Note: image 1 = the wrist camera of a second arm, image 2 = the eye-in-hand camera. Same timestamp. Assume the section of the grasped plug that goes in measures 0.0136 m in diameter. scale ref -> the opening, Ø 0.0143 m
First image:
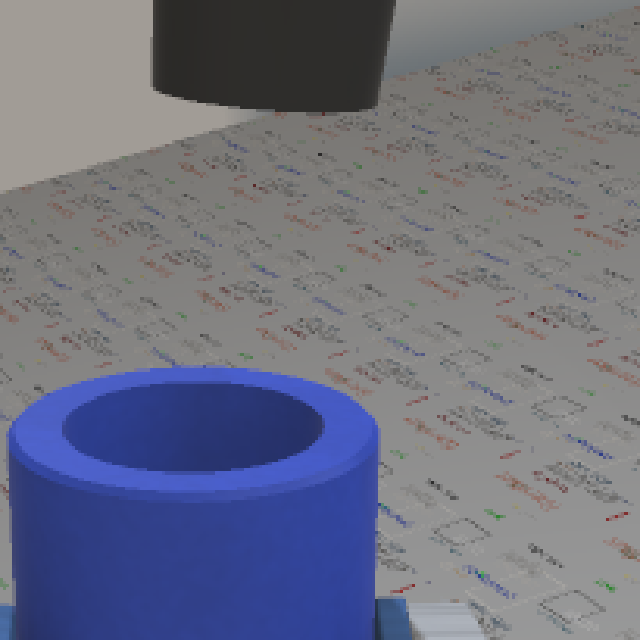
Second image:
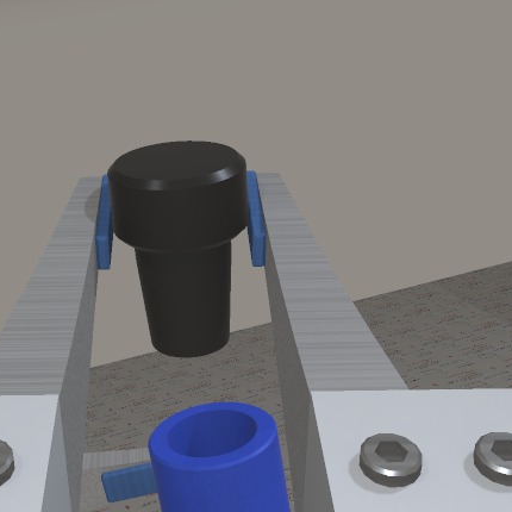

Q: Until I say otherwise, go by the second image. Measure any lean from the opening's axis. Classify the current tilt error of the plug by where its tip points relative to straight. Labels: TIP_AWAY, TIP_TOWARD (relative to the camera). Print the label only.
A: TIP_AWAY
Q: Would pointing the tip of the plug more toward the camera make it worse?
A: No
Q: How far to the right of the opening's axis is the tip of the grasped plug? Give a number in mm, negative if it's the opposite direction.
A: -0.5
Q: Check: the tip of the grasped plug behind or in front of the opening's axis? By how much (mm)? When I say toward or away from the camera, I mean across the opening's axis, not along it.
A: In front, 3.8 mm
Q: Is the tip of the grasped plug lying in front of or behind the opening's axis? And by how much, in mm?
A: In front, 3.8 mm
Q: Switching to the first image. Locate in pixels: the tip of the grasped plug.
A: (264, 95)
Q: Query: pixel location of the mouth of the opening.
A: (192, 425)
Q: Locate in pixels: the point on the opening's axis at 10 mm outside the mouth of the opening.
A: (191, 246)
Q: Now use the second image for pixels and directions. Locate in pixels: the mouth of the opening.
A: (211, 432)
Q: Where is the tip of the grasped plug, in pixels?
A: (190, 338)
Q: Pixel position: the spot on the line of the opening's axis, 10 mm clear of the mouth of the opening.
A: (200, 374)
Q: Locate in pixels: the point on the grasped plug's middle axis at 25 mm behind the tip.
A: (177, 177)
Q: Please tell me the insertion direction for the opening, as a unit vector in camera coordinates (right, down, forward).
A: [0.19, 0.94, 0.28]
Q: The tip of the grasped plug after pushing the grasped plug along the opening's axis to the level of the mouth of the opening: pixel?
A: (210, 445)
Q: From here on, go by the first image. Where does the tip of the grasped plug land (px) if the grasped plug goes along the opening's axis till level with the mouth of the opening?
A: (262, 427)
